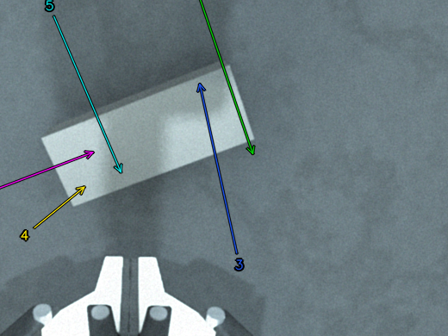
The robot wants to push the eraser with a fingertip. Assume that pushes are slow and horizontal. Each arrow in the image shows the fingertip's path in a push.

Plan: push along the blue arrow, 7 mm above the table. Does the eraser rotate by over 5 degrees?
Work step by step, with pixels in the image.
The push goes from (236, 253) to (199, 84).
In the image, it goes mostly up.
The center of mass is at (147, 133).
The push's line passes right of the center of mass.
Pushing up, right of the center of mass, turns it counterclockwise.
Answer: Yes
